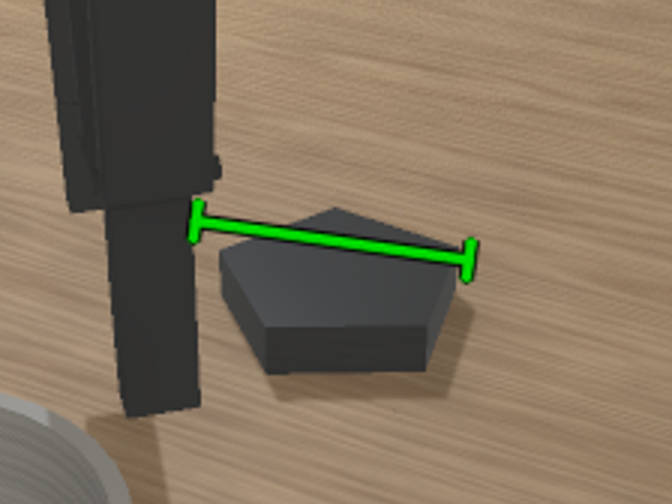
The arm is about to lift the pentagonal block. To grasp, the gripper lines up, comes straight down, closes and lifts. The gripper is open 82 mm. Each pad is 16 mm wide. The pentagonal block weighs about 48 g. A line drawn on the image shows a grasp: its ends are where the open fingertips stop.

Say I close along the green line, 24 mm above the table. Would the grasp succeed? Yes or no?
No
